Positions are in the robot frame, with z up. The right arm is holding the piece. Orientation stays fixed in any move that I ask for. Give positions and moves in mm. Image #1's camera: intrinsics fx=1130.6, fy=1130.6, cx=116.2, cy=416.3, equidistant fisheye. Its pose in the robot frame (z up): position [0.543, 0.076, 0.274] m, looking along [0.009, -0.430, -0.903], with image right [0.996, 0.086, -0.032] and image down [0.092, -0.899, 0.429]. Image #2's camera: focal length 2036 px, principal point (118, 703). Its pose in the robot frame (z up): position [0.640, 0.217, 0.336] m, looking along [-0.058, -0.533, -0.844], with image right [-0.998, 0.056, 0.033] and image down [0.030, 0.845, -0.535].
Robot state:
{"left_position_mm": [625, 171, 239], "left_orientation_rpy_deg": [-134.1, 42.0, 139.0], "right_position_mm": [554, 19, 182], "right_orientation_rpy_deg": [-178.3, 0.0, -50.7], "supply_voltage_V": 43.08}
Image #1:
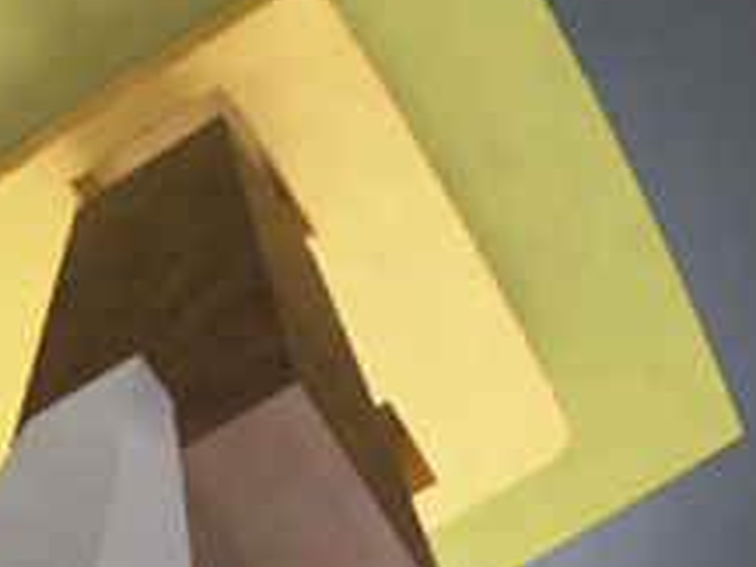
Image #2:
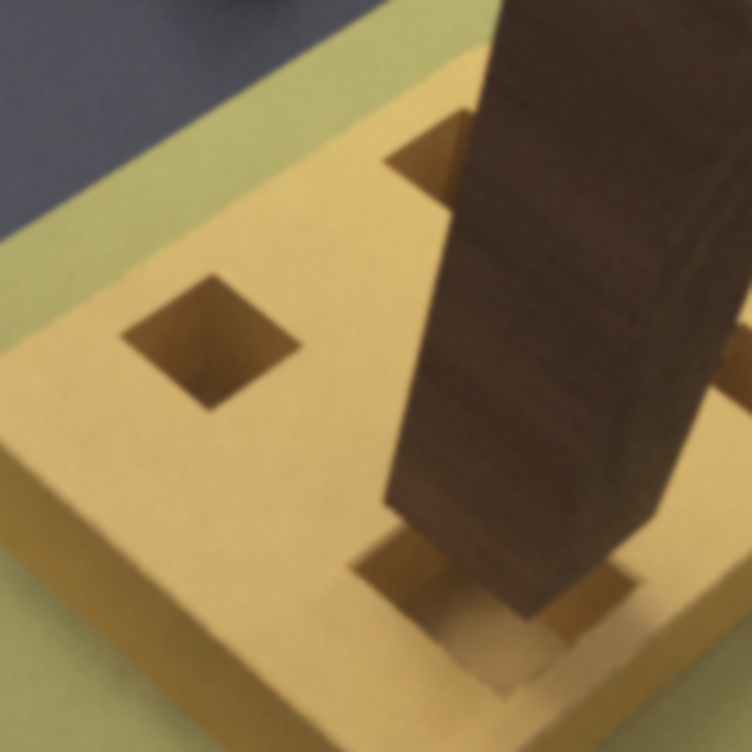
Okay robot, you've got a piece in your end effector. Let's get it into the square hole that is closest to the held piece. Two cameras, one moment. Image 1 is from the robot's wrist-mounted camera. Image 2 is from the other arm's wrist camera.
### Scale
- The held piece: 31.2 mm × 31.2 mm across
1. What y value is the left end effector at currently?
171

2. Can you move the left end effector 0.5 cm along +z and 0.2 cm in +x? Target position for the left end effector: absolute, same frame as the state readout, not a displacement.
[627, 171, 244]
